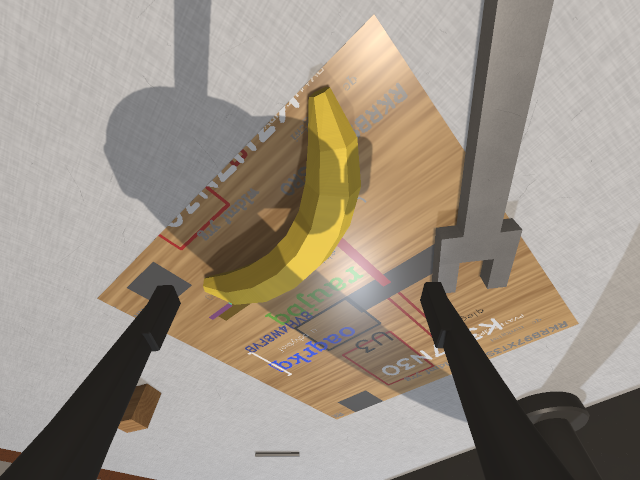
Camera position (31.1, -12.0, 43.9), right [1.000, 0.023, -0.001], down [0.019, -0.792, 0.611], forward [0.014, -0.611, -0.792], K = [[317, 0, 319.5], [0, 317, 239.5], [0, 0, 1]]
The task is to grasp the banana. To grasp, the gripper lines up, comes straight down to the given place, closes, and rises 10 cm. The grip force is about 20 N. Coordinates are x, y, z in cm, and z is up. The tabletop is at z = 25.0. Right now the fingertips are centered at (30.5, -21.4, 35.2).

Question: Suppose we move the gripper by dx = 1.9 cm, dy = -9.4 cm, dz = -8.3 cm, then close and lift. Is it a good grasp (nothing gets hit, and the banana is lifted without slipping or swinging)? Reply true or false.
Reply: false

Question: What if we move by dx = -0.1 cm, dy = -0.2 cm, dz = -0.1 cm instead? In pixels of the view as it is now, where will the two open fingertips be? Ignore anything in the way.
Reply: (177, 295) and (417, 292)

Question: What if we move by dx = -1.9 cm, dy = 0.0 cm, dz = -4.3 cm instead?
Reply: (170, 230) and (362, 227)

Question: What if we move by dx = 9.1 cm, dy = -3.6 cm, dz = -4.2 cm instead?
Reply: (377, 286) and (547, 284)

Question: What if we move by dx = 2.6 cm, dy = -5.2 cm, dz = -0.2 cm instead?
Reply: (257, 363) and (450, 361)
